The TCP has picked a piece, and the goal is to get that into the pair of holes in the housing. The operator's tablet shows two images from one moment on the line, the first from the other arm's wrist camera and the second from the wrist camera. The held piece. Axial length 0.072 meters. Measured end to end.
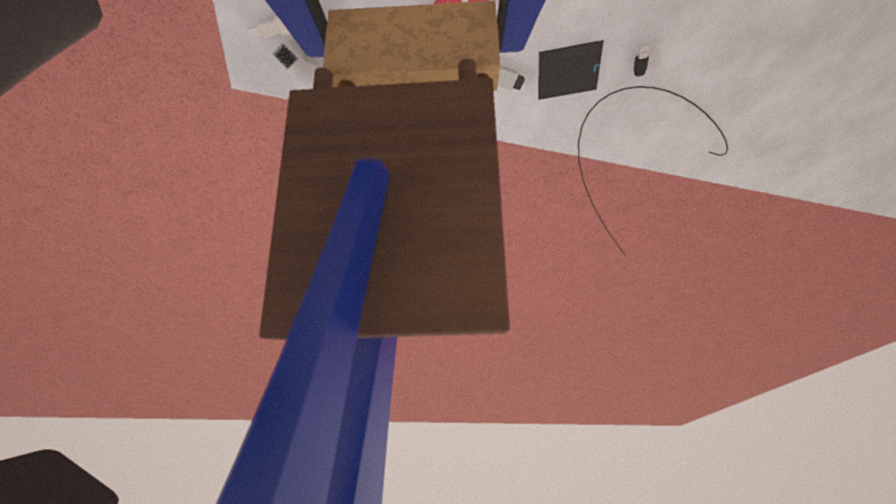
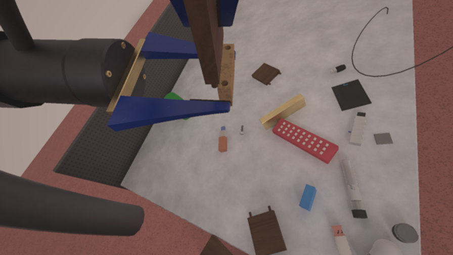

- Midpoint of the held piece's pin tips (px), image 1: (394, 68)
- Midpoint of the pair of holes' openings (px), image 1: (413, 83)
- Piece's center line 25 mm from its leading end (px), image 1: (392, 147)
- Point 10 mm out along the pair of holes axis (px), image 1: (413, 112)
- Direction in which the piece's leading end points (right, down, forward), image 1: [-0.03, -0.96, 0.29]
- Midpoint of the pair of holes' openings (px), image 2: (226, 64)
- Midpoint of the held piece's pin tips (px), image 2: (216, 66)
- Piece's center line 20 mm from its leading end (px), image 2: (213, 46)
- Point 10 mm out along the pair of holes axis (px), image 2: (225, 54)
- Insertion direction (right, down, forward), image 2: [0.06, 0.46, 0.88]
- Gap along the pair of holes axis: 1.0 mm
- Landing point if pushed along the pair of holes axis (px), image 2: (216, 67)
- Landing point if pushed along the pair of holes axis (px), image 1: (395, 65)
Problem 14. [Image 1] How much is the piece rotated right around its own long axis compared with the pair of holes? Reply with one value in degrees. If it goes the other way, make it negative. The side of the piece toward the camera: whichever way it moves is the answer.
-1
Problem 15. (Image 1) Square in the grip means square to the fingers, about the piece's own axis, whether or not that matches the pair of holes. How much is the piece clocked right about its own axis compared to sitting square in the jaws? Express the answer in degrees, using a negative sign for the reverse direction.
+4
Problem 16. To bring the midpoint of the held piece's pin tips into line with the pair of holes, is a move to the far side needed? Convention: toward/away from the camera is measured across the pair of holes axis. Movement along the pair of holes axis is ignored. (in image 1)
Yes
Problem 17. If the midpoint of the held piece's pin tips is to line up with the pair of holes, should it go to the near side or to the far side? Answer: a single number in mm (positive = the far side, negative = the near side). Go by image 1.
+6.6
